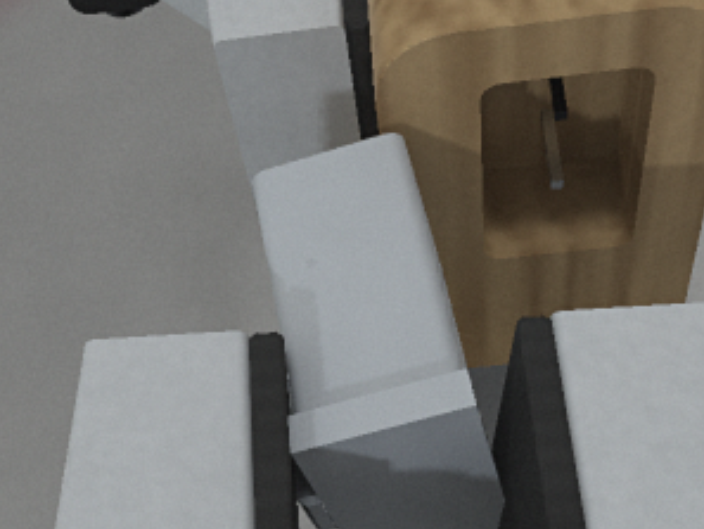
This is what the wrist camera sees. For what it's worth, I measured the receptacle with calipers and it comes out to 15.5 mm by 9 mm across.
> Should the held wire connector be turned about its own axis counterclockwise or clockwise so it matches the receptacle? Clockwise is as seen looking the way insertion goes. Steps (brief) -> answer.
Across its leading end, its midline runs from [283, 245] to [423, 205]
Matched to the receptacle, that would run from [281, 241] to [424, 210]
So it's rolled about 7° counterclockwise
Answer: clockwise
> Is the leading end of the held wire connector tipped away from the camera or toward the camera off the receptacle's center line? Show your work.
Leading end at [352, 225]
10 mm back along its center line: [385, 371]
If it were straight, that would be at [361, 372]
The difference has a component of 3.3 px away from the camera
At about 9.46 px/mm, that's 3.3 / 9.46 = 0.3 mm
Its rear end leans asin(0.3 / 10) = 2° that way, so its leading end points toward the camera
Answer: toward
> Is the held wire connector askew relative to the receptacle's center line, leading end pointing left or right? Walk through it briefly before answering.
Leading end at [352, 225]
10 mm back along its center line: [385, 371]
If it were straight, that would be at [361, 372]
The difference has a component of 23.2 px right
At about 18.2 px/mm, that's 23.2 / 18.2 = 1.3 mm
Its rear end leans asin(1.3 / 10) = 7° that way, so its leading end points left
Answer: left
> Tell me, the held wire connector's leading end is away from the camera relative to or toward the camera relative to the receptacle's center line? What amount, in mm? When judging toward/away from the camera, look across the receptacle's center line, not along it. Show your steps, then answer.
Leading end at [352, 225], receptacle at [562, 172]
Gap along the axis ≈ 0.9 mm
Pushed straight in, it lands at [352, 213]
Its miss has a component of 13.5 px away from the camera
Scale that way ≈ 10.86 px/mm
Offset = 13.5 / 10.86 = 1.2 mm
Answer: away, 1.2 mm
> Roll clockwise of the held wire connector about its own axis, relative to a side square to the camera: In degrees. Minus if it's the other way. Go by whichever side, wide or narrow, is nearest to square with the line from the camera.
-5
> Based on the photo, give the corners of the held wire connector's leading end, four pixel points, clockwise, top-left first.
[247, 171], [400, 125], [443, 272], [313, 308]
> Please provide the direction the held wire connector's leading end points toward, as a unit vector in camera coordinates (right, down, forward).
[-0.15, -0.87, 0.46]
